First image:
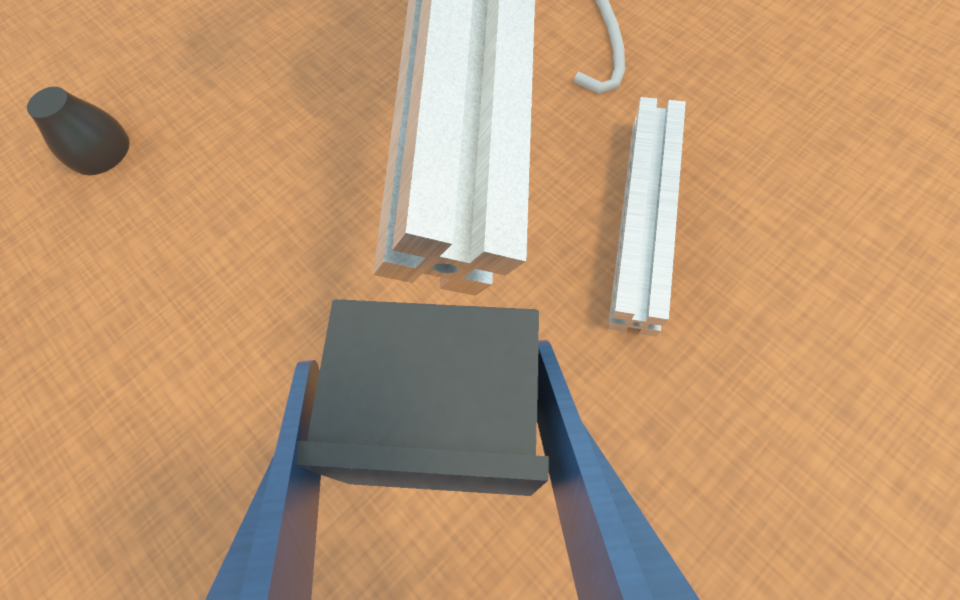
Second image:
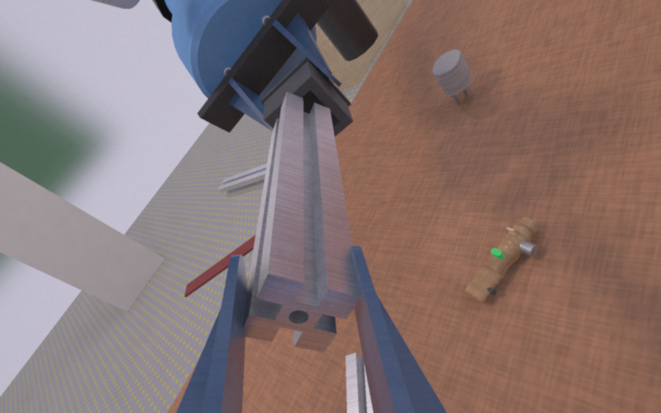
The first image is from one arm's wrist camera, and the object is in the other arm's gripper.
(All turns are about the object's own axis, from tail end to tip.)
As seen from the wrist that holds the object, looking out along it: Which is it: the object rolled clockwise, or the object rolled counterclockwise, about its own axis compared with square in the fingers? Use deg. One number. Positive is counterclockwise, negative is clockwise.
-23.2
